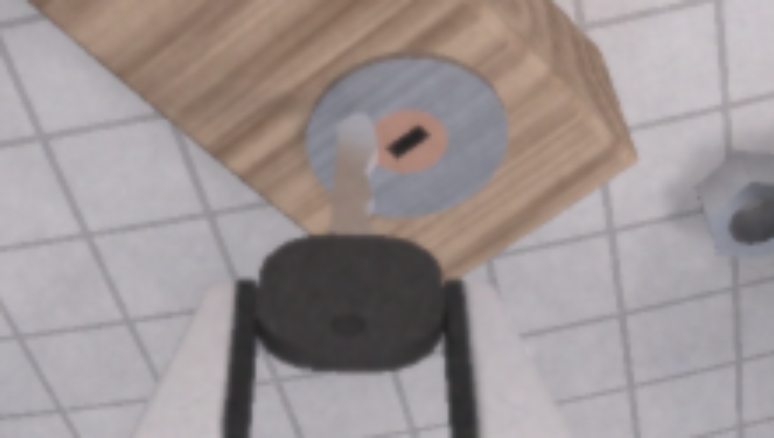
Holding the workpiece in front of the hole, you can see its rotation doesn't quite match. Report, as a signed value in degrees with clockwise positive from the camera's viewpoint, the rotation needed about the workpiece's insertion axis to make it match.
-41.4 degrees
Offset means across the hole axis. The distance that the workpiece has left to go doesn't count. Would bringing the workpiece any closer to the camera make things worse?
Yes
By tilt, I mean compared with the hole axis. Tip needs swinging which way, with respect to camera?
Toward the camera.
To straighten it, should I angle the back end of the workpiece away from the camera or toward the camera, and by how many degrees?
Away from the camera, 6.5 degrees
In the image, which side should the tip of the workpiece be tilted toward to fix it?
Left
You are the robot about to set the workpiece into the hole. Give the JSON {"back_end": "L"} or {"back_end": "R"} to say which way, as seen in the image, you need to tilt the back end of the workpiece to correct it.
{"back_end": "R"}
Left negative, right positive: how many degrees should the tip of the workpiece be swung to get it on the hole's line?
-3.4°
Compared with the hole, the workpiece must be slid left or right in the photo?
Right
